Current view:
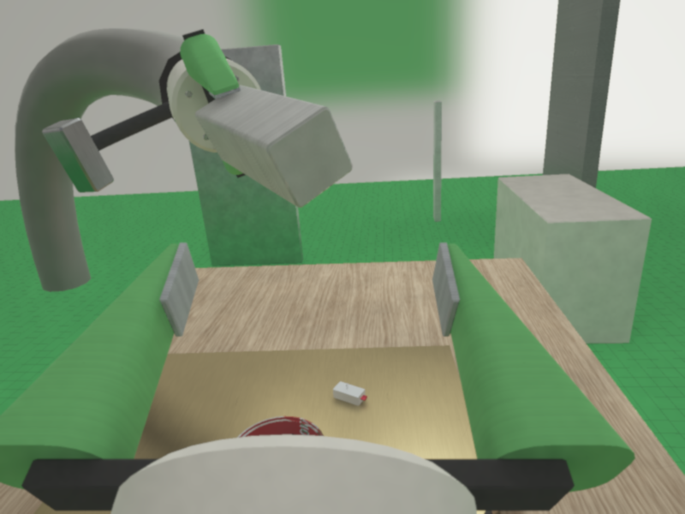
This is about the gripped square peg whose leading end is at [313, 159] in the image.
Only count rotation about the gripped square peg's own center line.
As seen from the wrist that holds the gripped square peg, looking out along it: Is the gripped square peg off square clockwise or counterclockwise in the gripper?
clockwise
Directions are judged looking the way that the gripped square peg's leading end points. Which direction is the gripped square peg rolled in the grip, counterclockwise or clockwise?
clockwise
